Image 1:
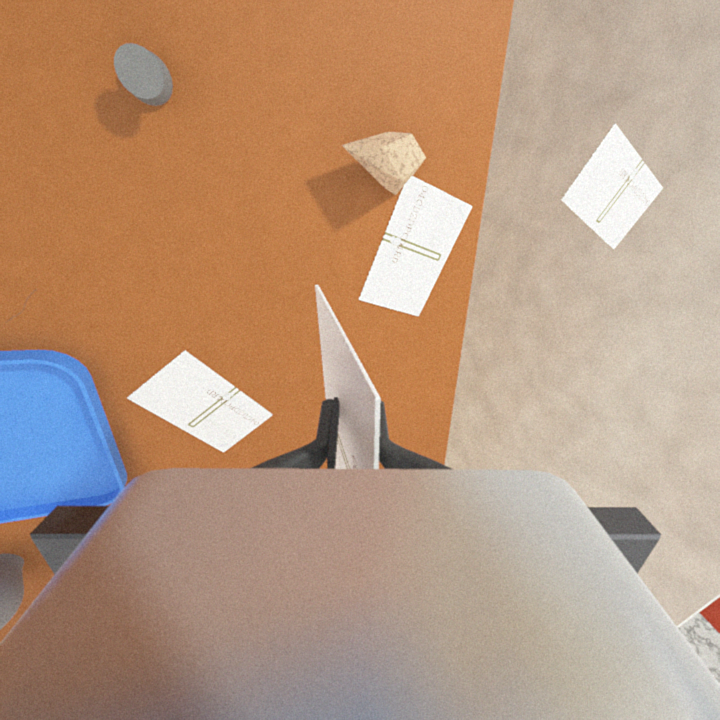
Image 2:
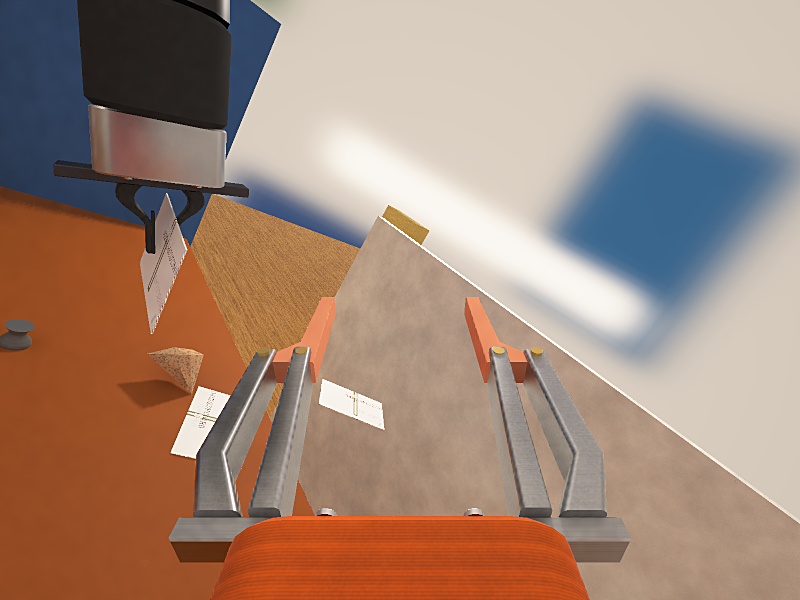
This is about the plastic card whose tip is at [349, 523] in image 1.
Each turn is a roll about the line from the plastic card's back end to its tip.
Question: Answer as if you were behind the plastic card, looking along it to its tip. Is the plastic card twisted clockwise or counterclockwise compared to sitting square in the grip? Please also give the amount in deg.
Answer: counterclockwise, 17°
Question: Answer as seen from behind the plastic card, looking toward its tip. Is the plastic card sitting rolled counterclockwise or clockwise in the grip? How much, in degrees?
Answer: counterclockwise, 17°
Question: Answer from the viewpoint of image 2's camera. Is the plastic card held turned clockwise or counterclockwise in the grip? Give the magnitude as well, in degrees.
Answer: clockwise, 17°
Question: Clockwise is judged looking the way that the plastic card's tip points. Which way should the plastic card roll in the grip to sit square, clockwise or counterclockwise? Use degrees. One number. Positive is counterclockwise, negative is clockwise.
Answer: -17
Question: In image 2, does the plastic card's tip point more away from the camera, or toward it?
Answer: toward
